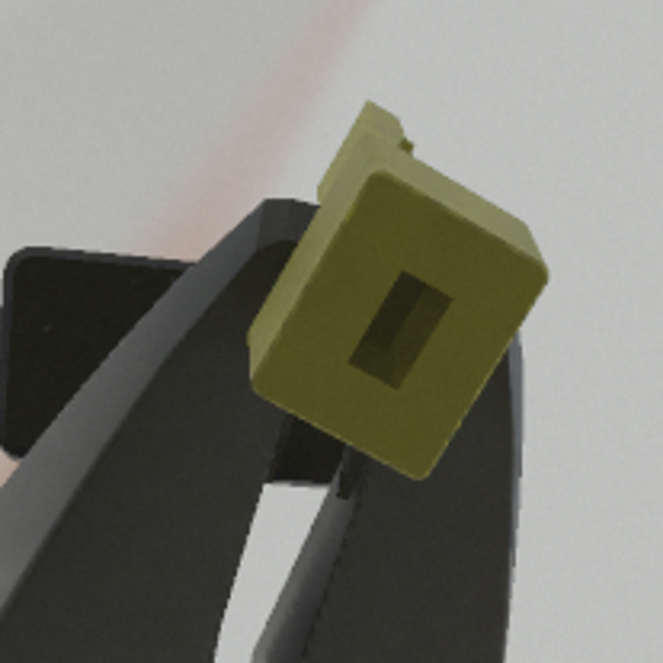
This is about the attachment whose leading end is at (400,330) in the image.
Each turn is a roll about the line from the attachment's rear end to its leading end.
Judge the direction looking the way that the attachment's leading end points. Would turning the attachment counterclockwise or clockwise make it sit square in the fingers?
clockwise
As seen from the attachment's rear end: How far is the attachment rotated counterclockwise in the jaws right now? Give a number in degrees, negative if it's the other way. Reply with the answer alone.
+17
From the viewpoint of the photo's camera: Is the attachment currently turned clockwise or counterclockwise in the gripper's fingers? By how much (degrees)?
17 degrees clockwise
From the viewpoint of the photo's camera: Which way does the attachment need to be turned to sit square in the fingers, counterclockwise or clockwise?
counterclockwise
